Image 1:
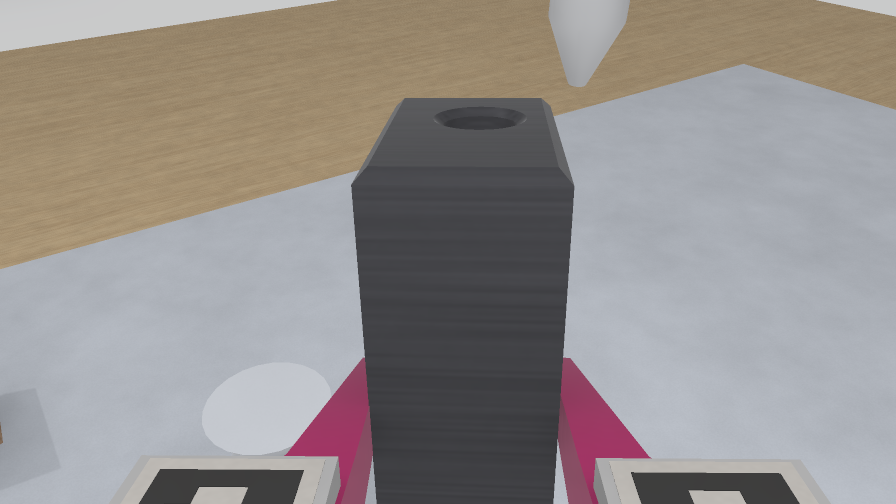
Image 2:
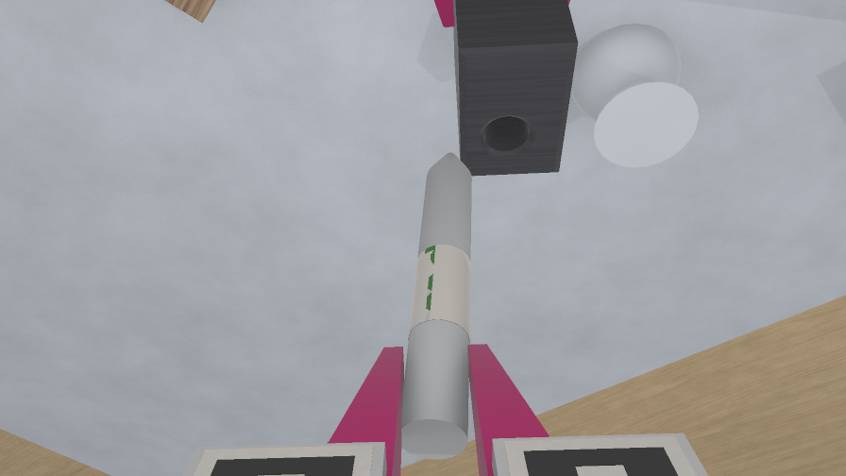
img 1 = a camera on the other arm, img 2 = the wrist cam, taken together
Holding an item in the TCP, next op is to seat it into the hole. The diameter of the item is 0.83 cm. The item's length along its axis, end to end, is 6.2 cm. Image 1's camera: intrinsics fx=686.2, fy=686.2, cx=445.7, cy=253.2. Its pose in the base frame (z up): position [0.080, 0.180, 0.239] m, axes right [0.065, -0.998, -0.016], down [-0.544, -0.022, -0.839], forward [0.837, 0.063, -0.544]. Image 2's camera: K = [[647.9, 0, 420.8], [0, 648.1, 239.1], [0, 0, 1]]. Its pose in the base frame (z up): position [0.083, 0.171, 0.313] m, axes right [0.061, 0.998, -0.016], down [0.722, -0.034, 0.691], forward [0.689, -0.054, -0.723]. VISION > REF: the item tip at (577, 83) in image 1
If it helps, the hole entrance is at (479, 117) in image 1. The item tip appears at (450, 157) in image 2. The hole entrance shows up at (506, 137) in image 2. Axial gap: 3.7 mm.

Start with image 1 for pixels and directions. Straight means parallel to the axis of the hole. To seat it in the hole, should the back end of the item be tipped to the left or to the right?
left

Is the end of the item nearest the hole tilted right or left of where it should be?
left

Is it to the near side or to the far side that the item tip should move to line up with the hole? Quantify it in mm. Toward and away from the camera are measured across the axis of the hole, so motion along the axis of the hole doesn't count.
1.5 mm to the near side

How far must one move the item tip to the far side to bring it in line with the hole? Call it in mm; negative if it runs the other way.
-1.5

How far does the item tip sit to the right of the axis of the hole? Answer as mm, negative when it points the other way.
10.9

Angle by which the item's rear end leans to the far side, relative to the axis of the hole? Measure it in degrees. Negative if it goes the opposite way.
-12

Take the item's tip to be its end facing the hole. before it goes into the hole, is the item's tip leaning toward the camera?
no

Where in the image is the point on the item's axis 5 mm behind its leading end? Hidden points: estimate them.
(583, 39)

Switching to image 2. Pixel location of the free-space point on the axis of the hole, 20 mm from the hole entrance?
(516, 215)

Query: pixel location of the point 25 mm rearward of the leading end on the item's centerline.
(445, 240)

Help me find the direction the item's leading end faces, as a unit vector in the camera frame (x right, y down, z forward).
[0.07, -0.64, 0.77]

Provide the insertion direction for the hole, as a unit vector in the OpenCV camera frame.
[0.00, -0.78, 0.62]

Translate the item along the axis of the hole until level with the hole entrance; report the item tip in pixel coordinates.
(450, 143)

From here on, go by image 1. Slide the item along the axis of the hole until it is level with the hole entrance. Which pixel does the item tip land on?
(574, 115)
